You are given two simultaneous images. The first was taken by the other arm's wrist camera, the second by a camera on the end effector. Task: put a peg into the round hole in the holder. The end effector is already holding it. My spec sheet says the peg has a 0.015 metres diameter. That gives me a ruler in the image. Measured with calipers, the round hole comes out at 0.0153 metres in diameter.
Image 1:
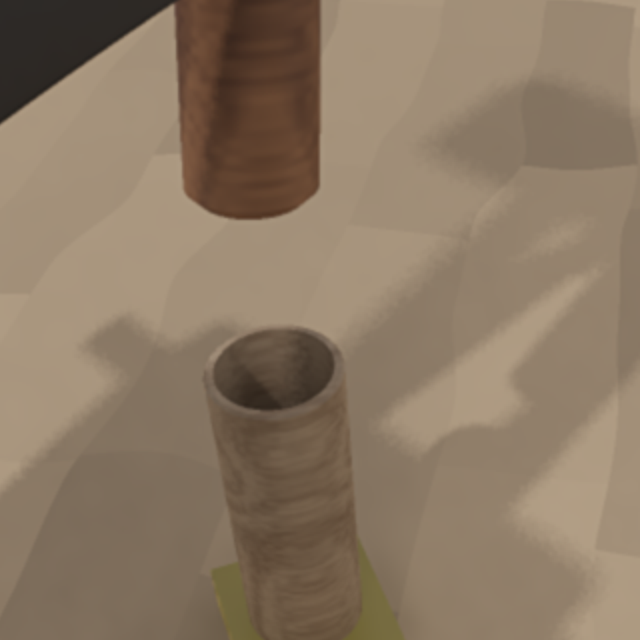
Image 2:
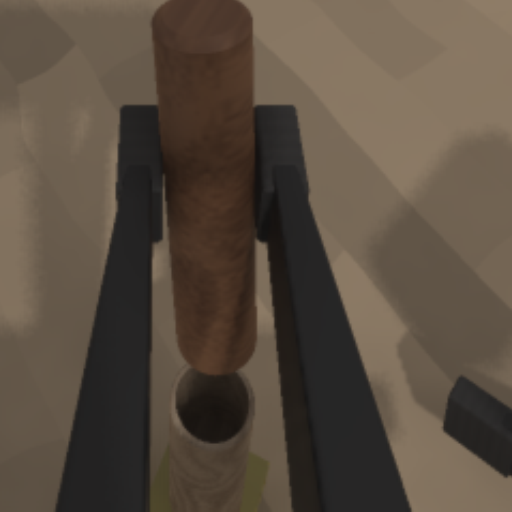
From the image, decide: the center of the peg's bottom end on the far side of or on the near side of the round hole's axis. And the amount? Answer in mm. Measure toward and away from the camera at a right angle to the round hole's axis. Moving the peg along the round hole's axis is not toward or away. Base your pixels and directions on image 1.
0.0 mm

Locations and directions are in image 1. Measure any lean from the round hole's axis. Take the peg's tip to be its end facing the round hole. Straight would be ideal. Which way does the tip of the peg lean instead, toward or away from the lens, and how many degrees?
Toward the lens, 7.9°

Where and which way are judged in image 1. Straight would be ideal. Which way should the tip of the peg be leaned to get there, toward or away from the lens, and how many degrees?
Away from the lens, 7.9°

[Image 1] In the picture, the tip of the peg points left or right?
left

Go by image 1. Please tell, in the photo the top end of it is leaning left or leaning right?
right
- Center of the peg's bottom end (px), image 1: (251, 196)
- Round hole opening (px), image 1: (273, 368)
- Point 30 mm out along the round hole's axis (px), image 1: (247, 161)
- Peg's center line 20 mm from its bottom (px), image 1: (248, 22)
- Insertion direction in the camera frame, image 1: [0.07, 0.73, 0.68]
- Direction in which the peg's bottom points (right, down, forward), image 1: [-0.01, 0.83, 0.56]
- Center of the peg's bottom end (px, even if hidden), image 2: (216, 340)
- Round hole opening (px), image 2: (212, 400)
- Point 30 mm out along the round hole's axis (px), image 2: (217, 328)
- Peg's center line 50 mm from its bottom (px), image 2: (207, 140)
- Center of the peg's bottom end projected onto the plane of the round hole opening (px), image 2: (212, 400)
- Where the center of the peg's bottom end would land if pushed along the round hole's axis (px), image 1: (273, 367)
